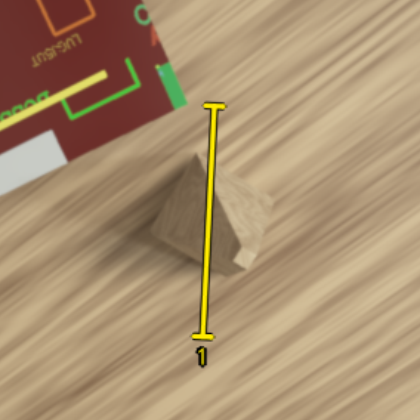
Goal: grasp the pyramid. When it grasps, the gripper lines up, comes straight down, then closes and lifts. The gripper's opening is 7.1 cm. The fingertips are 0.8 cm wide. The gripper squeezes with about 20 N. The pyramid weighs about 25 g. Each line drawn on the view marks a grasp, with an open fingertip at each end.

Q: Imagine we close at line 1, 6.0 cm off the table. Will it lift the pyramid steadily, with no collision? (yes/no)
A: no
